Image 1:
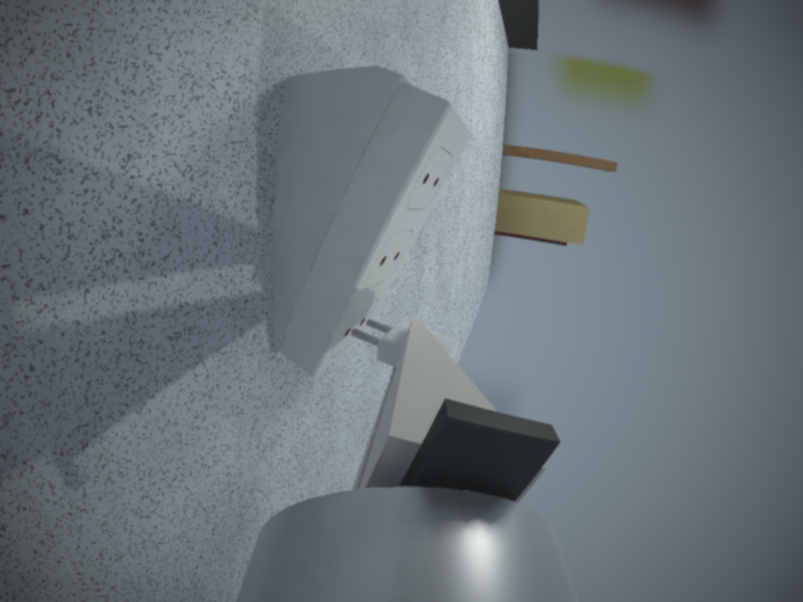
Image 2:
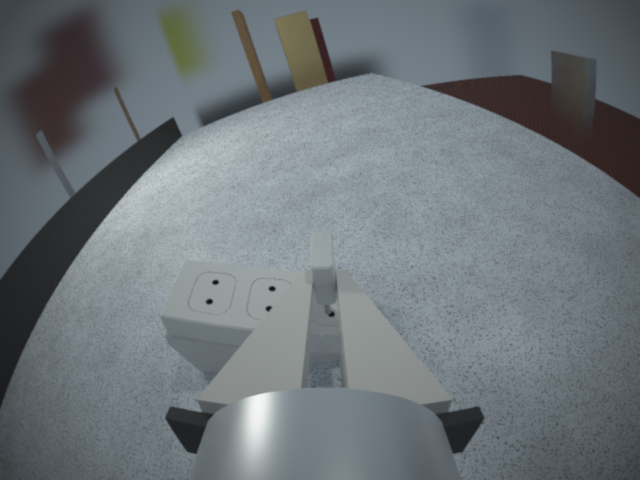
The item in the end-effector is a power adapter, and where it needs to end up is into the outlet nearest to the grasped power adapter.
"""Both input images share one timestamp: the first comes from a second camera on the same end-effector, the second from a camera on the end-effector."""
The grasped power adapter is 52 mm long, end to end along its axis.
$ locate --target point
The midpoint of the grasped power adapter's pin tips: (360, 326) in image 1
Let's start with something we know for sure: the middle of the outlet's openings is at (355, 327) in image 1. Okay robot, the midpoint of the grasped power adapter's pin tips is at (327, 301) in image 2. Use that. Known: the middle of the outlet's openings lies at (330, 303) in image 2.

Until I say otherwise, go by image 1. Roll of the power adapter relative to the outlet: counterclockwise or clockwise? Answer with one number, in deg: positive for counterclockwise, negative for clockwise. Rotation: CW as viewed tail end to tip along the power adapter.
-1
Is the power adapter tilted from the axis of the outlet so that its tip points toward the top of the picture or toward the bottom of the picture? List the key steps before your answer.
Tip at (360, 326)
20 mm back along its center line: (393, 340)
If it were straight, that would be at (390, 347)
The difference has a component of 7.5 px toward the top of the picture
At about 1.89 px/mm, that's 7.5 / 1.89 = 4.0 mm
Its tail end leans asin(4.0 / 20) = 12° that way, so its tip points toward the bottom of the picture
Final answer: down
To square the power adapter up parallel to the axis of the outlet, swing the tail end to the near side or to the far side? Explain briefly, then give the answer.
If it were straight, the power adapter would be seen about 78° from end-on
It's seen about 72° from end-on
Its tail end leans 78 - 72 = 6° to the near side, so its tip points to the far side
Final answer: far side
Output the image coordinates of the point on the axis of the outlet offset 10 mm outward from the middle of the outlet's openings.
(370, 337)
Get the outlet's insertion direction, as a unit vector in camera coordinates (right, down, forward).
[-0.83, -0.53, 0.14]
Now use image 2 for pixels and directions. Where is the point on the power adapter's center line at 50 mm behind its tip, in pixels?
(321, 249)
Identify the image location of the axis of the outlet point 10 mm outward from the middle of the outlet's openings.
(332, 294)
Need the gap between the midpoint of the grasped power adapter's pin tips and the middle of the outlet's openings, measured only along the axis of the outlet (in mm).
2.5 mm
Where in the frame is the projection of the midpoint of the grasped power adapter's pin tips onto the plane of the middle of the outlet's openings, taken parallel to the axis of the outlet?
(327, 303)
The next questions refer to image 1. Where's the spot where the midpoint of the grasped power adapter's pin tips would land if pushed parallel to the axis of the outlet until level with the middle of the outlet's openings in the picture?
(356, 324)
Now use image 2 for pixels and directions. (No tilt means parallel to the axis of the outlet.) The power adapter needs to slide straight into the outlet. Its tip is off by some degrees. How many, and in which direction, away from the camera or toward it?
3 degrees, away from the camera.
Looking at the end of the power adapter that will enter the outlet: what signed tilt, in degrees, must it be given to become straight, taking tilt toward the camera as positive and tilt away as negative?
3°
